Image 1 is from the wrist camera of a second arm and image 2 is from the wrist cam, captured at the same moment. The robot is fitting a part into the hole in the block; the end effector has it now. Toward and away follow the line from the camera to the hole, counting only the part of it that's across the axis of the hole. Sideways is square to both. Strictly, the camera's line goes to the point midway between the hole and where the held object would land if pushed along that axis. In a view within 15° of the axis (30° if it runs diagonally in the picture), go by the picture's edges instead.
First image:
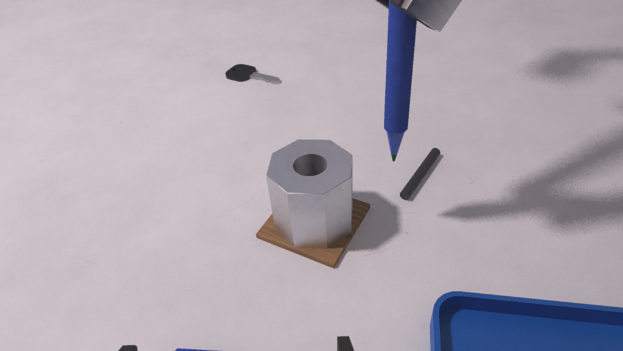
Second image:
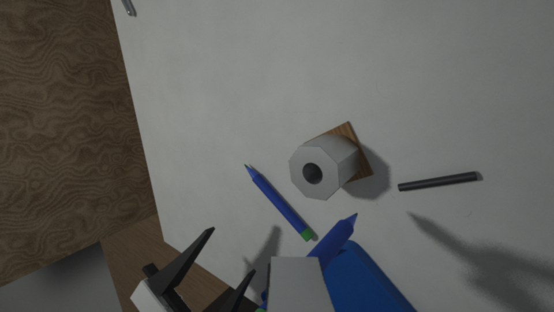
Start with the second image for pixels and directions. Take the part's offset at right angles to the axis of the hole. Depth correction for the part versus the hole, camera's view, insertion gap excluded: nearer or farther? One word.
farther
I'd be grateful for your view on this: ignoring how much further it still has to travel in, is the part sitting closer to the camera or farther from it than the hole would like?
closer
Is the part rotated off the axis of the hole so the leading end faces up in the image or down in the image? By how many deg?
1° down
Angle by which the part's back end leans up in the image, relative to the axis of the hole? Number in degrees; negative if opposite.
1
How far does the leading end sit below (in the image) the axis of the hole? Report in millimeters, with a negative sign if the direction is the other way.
41.5
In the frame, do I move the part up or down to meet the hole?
up
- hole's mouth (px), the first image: (310,164)
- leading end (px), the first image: (393,160)
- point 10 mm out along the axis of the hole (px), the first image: (308,149)
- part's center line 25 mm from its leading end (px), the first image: (396,118)
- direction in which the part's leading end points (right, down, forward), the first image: [0.07, 0.76, 0.65]
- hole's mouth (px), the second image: (312,173)
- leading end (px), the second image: (357,213)
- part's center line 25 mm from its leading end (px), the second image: (342,231)
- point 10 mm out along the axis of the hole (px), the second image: (305,178)
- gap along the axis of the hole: 0.2 mm
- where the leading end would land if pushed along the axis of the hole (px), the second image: (357,213)
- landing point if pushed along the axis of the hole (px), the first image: (393,161)
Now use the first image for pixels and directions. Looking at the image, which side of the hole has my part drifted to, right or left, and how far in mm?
Right, 41.7 mm
